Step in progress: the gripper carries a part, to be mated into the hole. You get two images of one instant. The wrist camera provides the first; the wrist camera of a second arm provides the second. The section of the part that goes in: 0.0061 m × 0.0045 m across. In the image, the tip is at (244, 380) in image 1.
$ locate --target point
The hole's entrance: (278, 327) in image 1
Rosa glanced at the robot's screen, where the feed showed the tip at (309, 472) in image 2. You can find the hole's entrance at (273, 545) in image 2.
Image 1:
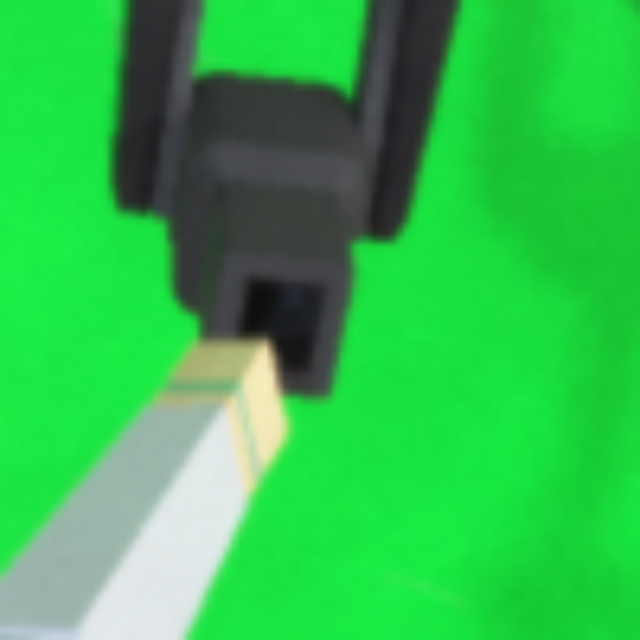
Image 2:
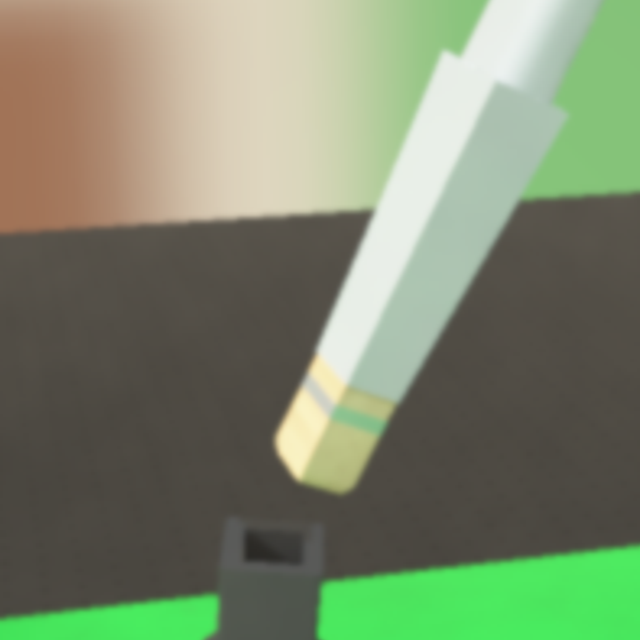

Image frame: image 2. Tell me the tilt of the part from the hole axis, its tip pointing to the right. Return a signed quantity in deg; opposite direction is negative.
-20.9
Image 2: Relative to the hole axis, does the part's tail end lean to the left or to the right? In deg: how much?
20.9° right
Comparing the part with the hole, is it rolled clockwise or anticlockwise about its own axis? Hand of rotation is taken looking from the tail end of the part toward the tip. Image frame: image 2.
anticlockwise
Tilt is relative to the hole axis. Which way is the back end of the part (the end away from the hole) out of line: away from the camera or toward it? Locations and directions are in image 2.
Away from the camera
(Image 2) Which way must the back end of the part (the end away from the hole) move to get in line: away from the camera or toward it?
Toward it
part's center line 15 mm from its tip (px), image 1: (158, 515)
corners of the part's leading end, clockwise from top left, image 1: (206, 343), (267, 341), (283, 417), (223, 418)
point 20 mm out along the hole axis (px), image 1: (302, 510)
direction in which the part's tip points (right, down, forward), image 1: [0.39, -0.51, 0.77]
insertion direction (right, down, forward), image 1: [0.03, -0.53, 0.85]
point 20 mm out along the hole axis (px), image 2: (291, 302)
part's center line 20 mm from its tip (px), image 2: (424, 242)
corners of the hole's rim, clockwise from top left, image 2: (245, 526), (303, 530), (302, 565), (241, 560)
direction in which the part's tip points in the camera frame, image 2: [-0.43, 0.86, 0.27]
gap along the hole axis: 6.4 mm
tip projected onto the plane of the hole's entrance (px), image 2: (303, 546)
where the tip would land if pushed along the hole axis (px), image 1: (239, 325)
